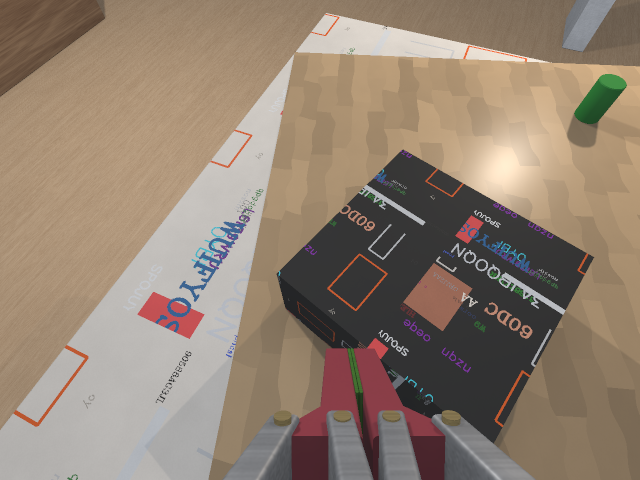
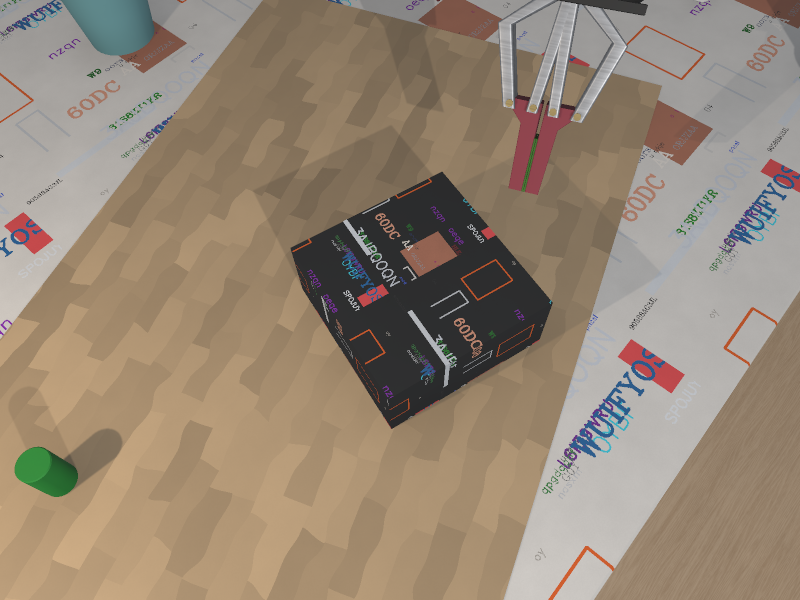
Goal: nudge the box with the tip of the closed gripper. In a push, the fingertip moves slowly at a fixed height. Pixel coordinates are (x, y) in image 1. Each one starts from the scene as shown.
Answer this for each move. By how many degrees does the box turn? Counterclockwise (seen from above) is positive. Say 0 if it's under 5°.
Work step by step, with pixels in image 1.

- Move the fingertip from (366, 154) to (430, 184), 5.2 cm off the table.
Center of mass: (424, 285)
Looking along the push, its line passes 5.7 cm left of the center of mass.
Pushing on the left turns it clockwise.
Answer: -21

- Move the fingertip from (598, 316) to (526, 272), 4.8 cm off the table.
Center of mass: (424, 285)
Looking along the push, its line passes 3.6 cm right of the center of mass.
Pushing on the right turns it counterclockwise.
Answer: 12
